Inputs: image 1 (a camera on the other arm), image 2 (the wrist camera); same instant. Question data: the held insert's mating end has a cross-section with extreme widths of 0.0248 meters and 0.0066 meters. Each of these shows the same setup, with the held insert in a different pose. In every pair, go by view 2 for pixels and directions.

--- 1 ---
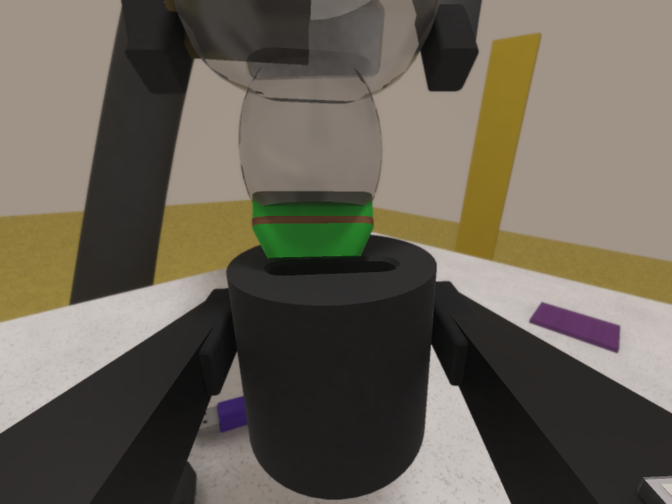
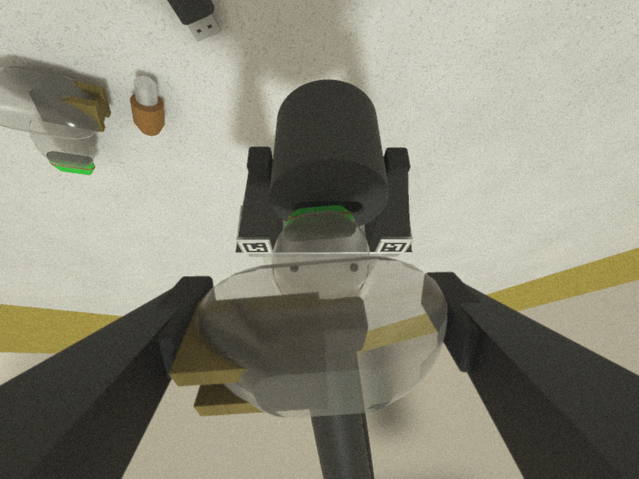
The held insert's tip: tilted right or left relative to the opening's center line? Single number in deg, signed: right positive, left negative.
-1
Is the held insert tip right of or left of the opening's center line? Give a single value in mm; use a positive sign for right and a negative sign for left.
-3.5
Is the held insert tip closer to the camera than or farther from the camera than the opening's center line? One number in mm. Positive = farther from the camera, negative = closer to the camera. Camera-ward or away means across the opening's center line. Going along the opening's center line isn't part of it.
-0.3
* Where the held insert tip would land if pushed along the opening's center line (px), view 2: (319, 208)

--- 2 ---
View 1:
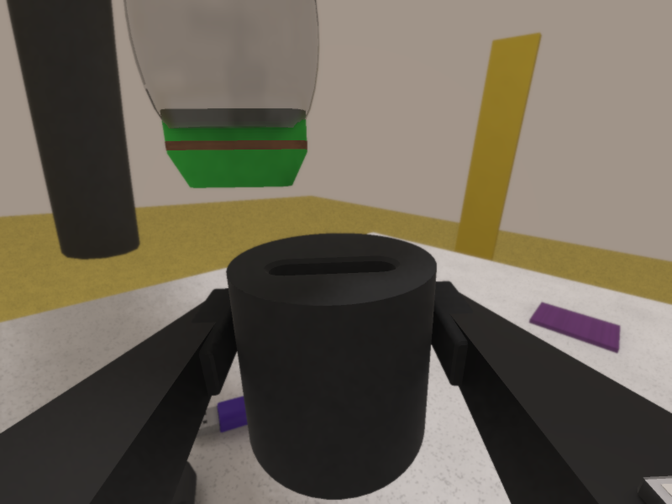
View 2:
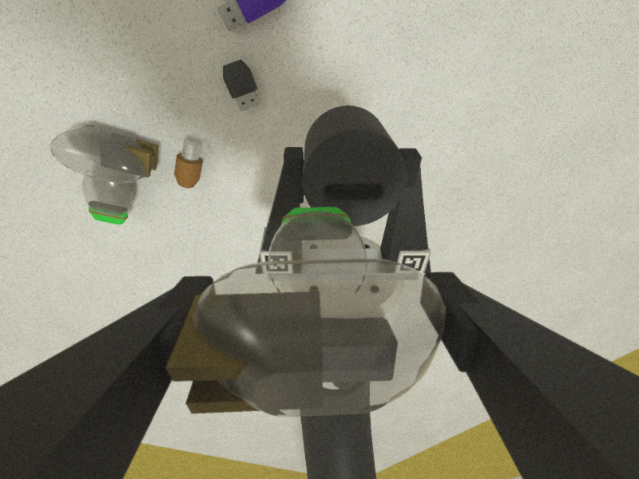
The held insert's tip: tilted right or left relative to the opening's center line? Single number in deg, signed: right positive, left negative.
-1
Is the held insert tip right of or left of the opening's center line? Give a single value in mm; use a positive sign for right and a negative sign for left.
-16.2
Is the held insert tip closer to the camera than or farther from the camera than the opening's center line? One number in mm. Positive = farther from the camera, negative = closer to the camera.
-2.3
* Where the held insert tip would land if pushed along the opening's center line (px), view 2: (315, 193)

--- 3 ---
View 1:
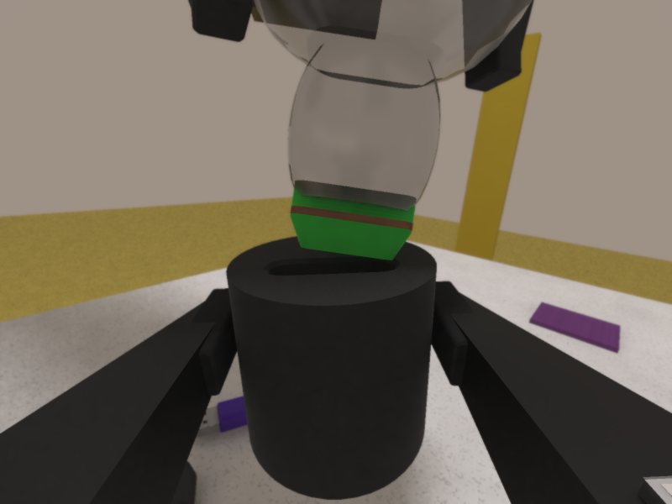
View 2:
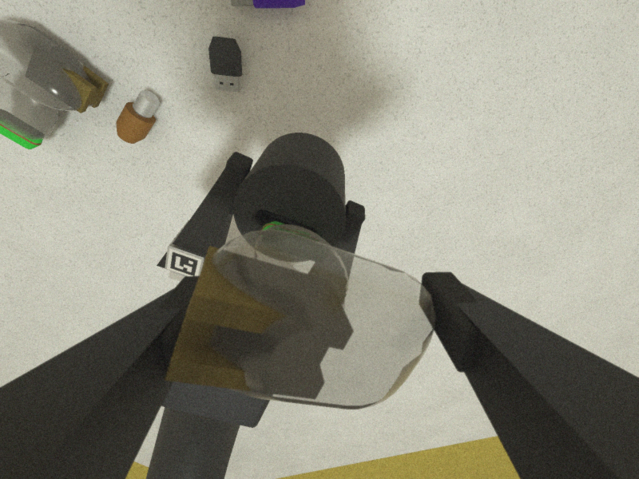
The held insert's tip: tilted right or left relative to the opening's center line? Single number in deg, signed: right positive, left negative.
-12
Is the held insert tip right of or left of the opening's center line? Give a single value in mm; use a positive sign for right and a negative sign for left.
2.9
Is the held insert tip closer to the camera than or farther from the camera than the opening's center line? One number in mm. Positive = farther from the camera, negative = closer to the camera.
0.2
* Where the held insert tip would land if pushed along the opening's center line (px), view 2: (292, 229)

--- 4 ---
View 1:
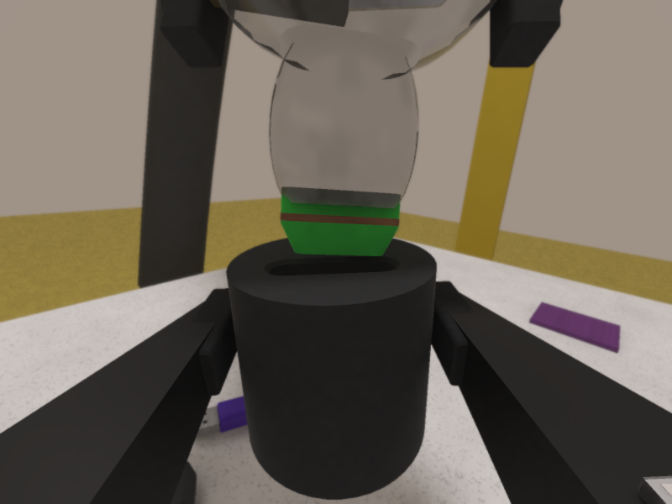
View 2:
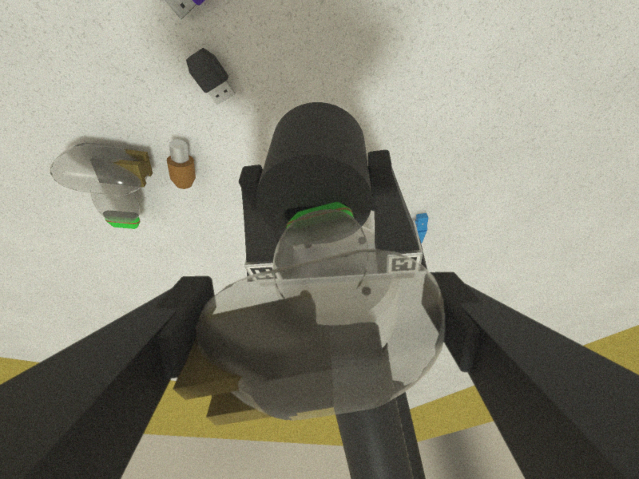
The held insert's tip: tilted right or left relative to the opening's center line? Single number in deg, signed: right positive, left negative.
-2
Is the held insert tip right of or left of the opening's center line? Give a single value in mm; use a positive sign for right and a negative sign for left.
1.0
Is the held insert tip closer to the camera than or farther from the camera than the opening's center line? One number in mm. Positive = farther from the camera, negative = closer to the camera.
-2.7
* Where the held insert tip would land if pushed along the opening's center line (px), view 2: (319, 209)

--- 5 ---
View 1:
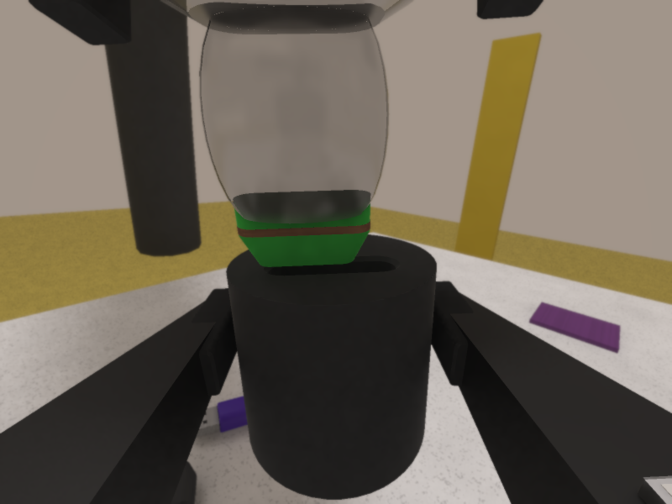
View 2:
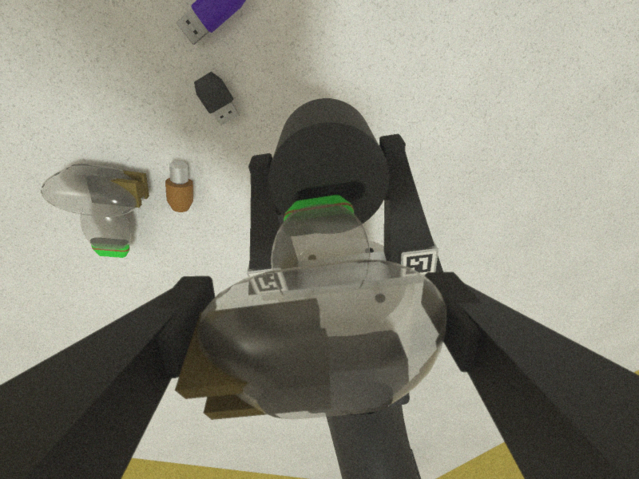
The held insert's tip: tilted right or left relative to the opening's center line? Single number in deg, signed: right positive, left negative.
-1
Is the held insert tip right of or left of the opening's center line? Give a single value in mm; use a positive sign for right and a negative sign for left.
-4.8
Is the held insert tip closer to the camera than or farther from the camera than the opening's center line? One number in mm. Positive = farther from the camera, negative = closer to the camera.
2.0
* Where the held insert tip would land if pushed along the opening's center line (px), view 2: (318, 201)
